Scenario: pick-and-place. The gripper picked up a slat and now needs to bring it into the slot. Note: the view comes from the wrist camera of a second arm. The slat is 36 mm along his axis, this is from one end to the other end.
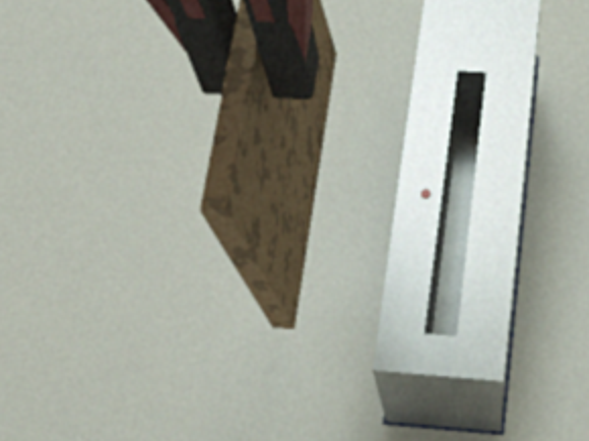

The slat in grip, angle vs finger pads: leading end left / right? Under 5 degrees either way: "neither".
neither
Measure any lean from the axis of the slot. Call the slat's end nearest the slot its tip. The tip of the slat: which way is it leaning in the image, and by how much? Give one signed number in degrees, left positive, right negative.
-4°
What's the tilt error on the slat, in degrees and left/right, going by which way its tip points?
4° right
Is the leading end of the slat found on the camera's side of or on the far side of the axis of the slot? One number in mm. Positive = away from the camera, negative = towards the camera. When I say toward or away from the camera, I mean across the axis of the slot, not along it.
-0.4
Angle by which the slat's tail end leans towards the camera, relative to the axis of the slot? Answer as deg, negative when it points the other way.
+1
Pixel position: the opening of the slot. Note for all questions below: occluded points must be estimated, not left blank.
[457, 196]
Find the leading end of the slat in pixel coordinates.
[306, 185]
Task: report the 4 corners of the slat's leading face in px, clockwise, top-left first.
[316, 54], [337, 54], [295, 329], [273, 328]
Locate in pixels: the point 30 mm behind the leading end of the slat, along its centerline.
[257, 66]
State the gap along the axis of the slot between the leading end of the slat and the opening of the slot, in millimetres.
11.0 mm
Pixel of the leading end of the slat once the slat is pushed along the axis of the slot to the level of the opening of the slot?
[316, 220]
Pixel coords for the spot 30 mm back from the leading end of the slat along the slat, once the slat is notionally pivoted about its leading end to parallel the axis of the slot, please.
[270, 62]
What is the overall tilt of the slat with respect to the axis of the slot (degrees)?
4 degrees
